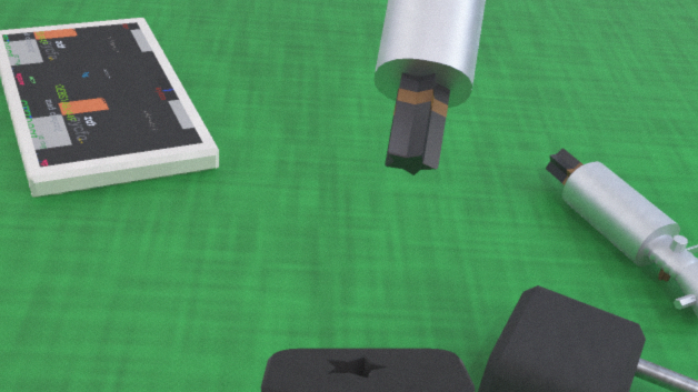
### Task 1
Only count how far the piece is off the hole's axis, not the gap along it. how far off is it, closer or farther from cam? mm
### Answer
farther, 20.5 mm
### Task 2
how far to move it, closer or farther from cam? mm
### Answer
closer, 20.5 mm
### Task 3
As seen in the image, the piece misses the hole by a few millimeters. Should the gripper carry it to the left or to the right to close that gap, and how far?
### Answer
To the left, 7.1 mm
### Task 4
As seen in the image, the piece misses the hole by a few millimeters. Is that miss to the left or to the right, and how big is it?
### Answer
To the right, 7.1 mm
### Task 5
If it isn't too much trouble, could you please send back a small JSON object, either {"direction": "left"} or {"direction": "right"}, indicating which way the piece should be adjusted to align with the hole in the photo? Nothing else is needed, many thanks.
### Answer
{"direction": "left"}
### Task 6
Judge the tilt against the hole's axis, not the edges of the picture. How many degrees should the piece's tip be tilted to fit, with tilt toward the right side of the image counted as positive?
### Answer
8°
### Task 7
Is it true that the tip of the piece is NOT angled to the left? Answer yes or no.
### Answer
no
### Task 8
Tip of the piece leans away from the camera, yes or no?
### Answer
No
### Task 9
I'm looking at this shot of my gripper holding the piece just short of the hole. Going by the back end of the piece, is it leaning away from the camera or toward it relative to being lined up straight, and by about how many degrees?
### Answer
Away from the camera, 28°
